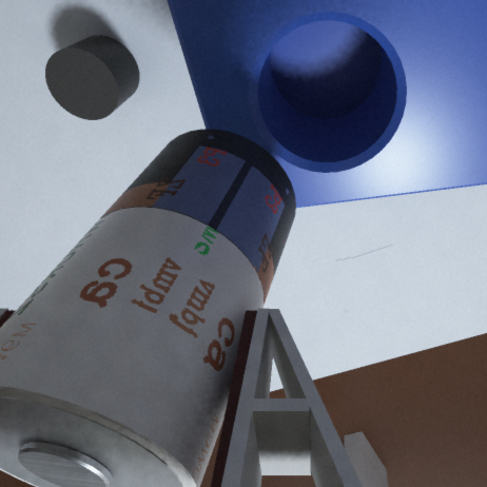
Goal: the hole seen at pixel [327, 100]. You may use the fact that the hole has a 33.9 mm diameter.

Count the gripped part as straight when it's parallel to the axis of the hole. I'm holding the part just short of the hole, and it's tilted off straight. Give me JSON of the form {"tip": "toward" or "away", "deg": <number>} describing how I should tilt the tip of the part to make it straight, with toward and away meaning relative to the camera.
{"tip": "away", "deg": 7}
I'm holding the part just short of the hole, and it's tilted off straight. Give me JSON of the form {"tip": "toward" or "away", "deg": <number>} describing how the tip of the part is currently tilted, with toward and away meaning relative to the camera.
{"tip": "toward", "deg": 7}
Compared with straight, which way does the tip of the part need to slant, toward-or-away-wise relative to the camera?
Away from the camera
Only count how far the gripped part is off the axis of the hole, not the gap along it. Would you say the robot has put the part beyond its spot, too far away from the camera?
Yes
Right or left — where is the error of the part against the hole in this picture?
Left
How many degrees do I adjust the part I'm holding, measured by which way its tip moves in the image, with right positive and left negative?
-8°
